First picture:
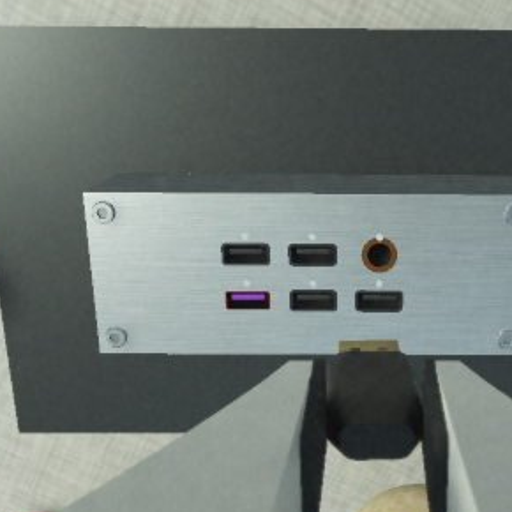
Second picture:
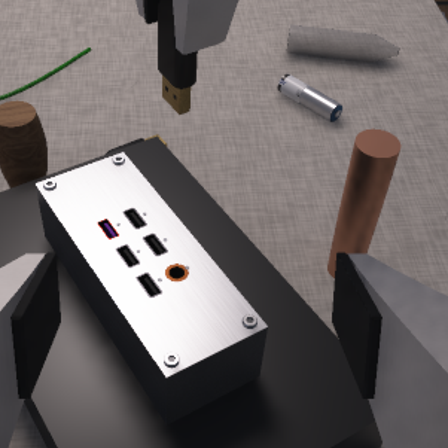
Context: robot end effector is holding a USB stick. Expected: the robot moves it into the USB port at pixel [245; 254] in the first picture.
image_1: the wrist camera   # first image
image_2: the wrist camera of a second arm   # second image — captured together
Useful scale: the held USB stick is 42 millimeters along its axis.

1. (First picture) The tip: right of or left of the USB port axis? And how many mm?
Right, 35.4 mm
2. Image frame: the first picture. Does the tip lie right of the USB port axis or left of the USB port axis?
Right
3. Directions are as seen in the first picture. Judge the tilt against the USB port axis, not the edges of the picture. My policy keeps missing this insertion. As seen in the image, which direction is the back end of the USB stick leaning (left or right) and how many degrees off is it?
Right, 2 degrees
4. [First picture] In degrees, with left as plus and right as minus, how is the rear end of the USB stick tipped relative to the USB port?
-2°
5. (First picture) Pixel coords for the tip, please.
[367, 350]
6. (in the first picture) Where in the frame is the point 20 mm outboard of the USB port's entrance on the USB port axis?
[236, 271]
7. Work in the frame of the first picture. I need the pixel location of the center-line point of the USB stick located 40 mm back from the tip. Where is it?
[376, 435]
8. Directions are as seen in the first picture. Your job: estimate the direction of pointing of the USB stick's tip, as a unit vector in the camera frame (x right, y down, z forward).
[-0.04, -0.35, 0.93]
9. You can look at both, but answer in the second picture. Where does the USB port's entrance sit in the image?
[134, 218]
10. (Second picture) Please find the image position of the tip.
[176, 104]
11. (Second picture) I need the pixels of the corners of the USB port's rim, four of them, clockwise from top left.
[123, 212], [133, 208], [146, 224], [136, 228]
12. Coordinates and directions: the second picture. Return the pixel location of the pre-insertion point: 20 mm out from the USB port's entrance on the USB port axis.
[133, 186]
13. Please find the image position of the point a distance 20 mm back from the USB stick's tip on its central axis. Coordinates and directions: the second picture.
[177, 55]
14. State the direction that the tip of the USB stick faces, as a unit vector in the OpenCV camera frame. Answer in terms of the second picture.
[-0.04, 0.65, 0.76]
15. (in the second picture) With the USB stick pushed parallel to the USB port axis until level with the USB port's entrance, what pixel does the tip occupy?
[175, 266]
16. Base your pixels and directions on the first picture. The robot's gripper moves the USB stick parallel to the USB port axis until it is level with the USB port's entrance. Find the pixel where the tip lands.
[367, 251]
